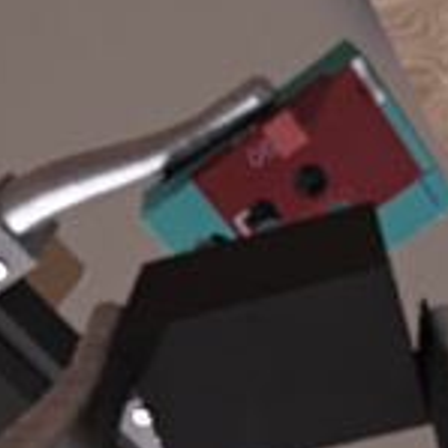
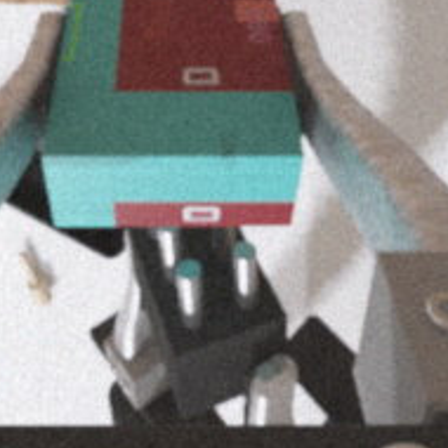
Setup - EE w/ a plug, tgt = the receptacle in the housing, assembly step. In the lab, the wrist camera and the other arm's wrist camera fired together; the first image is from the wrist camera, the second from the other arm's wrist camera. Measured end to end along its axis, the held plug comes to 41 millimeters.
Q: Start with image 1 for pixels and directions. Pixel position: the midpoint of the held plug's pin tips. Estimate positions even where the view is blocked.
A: [281, 262]
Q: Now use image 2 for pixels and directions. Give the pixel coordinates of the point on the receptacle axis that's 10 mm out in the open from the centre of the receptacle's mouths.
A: [163, 165]
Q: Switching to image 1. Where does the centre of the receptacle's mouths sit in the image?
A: [281, 236]
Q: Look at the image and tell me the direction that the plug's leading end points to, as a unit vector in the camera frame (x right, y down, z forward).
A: [0.03, -0.45, 0.89]
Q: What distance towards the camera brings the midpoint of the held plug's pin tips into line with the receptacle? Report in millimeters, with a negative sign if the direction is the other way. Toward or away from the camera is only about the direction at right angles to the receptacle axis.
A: -6.7
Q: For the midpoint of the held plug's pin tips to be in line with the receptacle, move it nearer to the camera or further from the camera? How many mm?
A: 6.7 mm further
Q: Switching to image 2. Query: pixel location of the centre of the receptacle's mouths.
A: [162, 131]
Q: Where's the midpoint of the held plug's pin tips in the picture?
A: [196, 215]
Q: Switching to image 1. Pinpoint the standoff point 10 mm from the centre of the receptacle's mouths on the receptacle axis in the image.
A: [286, 255]
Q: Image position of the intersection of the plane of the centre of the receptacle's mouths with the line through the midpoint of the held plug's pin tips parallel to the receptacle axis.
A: [266, 209]
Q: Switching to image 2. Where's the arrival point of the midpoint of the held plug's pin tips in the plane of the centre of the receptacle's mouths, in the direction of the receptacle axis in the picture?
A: [199, 126]
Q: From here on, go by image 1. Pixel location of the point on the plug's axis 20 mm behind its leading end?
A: [279, 312]
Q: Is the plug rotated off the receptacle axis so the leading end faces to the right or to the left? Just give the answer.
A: Right
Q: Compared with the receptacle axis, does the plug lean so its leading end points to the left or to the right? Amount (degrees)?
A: 7 degrees right
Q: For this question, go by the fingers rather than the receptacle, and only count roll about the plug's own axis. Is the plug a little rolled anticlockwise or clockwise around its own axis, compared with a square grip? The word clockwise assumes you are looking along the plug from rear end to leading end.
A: Anticlockwise
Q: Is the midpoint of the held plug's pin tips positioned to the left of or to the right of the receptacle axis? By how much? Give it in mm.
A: 1.3 mm left
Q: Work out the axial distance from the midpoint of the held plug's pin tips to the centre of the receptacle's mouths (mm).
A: 28.1
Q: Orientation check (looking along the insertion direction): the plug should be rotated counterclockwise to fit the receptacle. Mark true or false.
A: True
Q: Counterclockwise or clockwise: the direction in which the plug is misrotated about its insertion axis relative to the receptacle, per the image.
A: clockwise
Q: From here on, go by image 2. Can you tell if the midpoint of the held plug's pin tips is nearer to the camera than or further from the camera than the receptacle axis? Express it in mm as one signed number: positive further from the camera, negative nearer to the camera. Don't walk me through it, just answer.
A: 1.3
